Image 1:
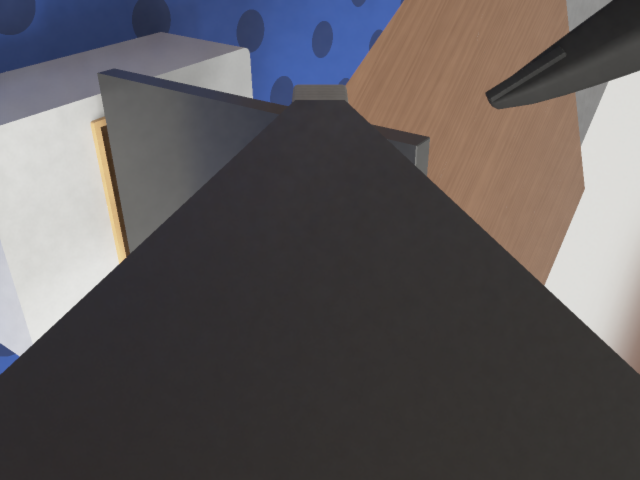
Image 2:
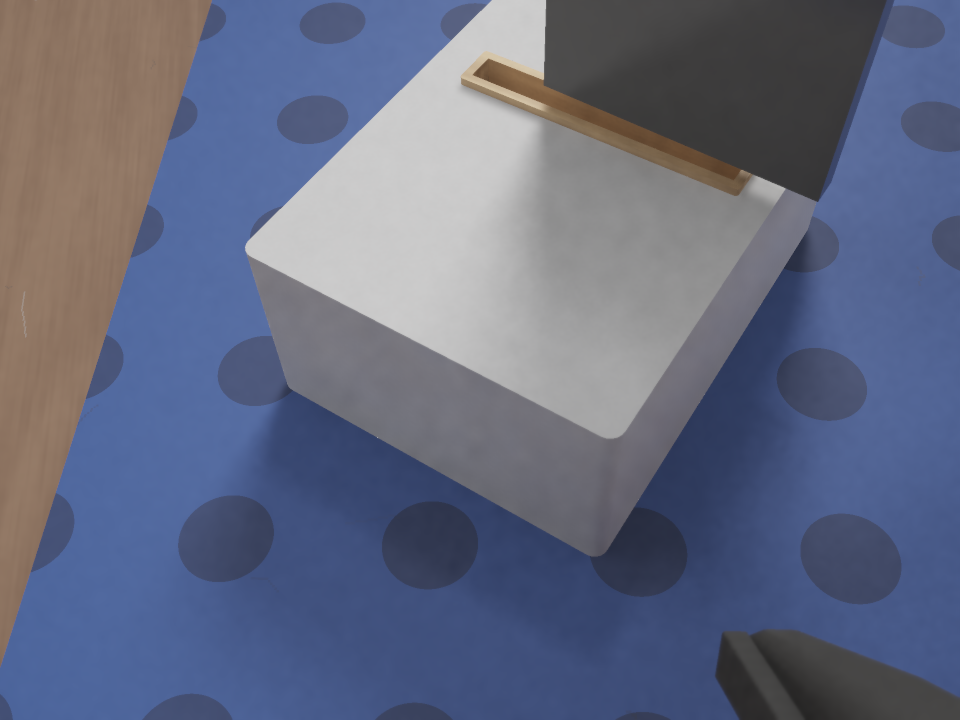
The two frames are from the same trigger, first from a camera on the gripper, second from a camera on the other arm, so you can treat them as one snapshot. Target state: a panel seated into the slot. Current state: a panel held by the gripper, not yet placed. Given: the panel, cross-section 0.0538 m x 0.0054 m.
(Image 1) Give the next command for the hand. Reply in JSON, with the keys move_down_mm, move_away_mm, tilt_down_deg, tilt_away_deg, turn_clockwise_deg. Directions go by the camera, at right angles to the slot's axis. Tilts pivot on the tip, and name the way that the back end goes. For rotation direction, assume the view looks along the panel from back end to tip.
{"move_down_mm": 11.4, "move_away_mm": 9.8, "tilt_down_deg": 1, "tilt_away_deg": 0, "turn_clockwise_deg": -1}
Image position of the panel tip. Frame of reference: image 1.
(122, 167)
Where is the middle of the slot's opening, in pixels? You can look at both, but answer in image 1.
(126, 212)
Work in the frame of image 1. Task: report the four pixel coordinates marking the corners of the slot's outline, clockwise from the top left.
(100, 127), (117, 120), (147, 284), (133, 292)
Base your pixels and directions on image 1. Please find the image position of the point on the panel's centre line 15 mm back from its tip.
(159, 180)
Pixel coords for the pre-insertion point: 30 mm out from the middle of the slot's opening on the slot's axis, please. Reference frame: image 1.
(199, 242)
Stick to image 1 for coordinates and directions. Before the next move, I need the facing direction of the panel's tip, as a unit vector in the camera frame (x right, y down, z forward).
[-0.82, -0.28, 0.51]
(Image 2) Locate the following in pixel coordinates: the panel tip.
(681, 132)
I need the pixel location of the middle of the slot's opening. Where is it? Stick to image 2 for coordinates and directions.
(604, 116)
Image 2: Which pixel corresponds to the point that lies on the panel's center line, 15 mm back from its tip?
(693, 65)
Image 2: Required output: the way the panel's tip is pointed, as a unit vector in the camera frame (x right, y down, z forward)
[0.03, 0.57, 0.82]
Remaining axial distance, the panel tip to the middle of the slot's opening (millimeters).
2.7 mm
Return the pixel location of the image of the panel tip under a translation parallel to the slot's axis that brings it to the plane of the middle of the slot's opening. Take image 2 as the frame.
(679, 144)
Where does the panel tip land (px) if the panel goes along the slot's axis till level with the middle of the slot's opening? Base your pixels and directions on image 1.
(116, 165)
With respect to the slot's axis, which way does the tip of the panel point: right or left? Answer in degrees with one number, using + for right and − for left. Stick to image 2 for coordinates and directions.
0
